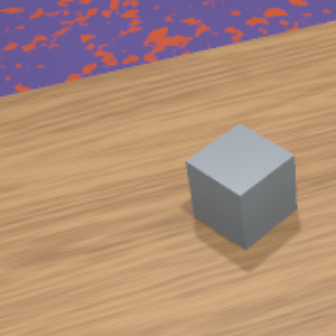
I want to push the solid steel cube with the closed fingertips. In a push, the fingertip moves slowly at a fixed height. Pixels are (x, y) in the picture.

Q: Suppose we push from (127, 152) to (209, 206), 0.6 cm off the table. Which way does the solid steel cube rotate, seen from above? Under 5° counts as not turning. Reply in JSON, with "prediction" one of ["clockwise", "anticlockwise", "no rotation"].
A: {"prediction": "anticlockwise"}
